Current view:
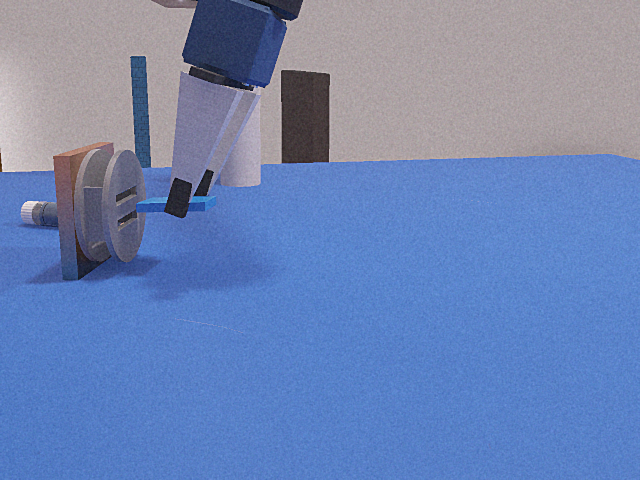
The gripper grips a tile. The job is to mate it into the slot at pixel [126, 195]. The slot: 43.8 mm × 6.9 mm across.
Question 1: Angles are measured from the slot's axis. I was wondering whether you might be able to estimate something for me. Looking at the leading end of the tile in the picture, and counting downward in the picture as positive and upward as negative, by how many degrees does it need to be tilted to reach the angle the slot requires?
-2°
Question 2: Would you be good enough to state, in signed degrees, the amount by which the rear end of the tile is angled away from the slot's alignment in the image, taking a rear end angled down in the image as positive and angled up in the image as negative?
-2°
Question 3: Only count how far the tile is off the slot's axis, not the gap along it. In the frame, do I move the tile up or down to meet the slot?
up
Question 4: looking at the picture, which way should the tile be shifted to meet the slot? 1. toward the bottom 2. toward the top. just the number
2
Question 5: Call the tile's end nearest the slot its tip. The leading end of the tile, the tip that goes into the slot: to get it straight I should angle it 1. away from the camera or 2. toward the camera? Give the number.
1
